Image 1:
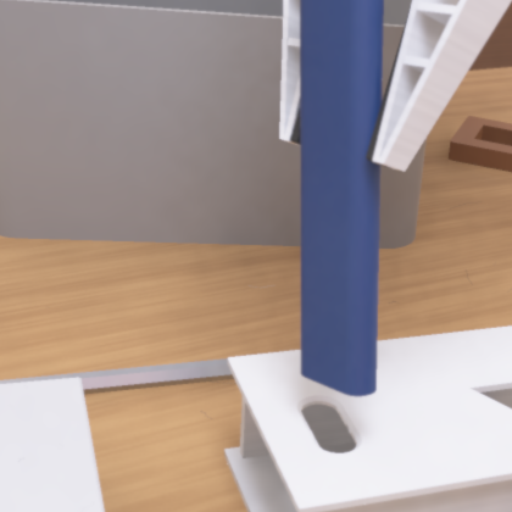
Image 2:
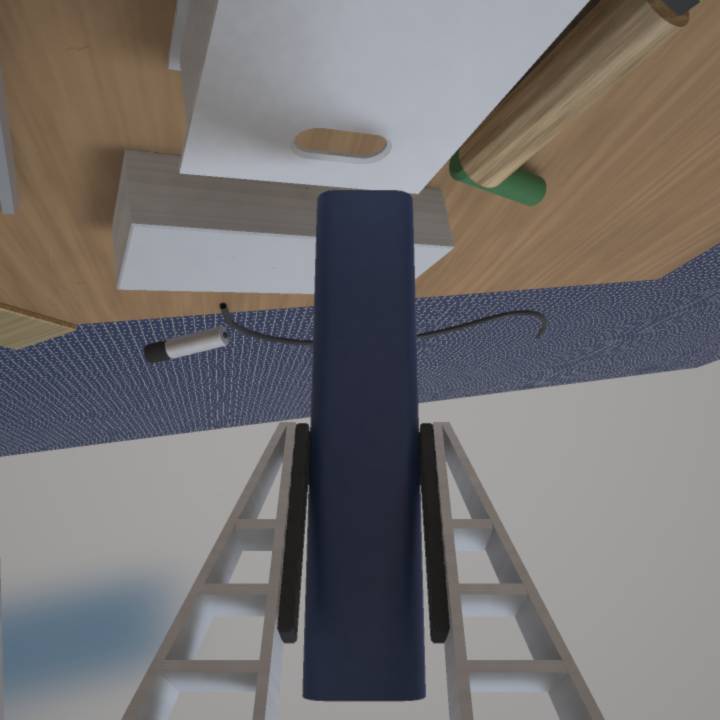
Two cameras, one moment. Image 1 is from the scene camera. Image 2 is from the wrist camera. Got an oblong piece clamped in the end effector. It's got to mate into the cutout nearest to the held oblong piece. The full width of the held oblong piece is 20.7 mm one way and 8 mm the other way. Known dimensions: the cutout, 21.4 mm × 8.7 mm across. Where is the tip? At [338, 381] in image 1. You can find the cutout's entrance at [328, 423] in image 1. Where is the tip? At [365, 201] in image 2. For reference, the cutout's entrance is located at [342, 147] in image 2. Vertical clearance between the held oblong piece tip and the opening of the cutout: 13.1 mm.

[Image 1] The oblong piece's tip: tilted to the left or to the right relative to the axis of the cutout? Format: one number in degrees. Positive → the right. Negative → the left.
4
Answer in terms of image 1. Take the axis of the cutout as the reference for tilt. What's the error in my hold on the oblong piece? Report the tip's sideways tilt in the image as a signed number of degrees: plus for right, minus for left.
4°
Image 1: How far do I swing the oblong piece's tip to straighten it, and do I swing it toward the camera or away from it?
10°, away from the camera
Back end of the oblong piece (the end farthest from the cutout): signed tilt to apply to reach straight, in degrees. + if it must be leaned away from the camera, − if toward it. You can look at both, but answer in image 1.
-10°
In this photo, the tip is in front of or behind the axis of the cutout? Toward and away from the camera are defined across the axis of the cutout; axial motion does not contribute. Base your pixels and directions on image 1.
in front
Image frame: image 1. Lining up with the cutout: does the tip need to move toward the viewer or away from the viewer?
away
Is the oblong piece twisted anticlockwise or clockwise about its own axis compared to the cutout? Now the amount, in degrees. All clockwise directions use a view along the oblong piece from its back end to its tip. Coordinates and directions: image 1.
anticlockwise, 24 deg
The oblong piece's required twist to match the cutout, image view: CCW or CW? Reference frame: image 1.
CW
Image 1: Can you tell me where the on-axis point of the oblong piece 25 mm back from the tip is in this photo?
[339, 272]
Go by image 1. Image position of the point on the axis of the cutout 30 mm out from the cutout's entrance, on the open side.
[338, 307]
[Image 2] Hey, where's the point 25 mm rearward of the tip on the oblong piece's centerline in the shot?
[364, 307]
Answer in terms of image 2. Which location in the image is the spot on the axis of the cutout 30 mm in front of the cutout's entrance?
[365, 273]
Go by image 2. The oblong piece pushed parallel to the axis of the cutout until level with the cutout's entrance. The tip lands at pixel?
[355, 147]
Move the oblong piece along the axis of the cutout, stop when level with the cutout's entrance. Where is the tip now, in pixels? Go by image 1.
[333, 430]
